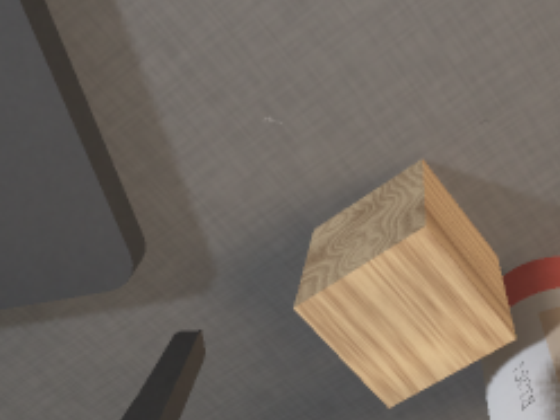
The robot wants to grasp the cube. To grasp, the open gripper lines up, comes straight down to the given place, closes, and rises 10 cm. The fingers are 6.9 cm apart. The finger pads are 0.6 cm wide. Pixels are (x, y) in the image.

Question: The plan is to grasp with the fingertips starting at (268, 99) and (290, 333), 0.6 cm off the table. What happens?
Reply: The fingers miss it, and close on air.
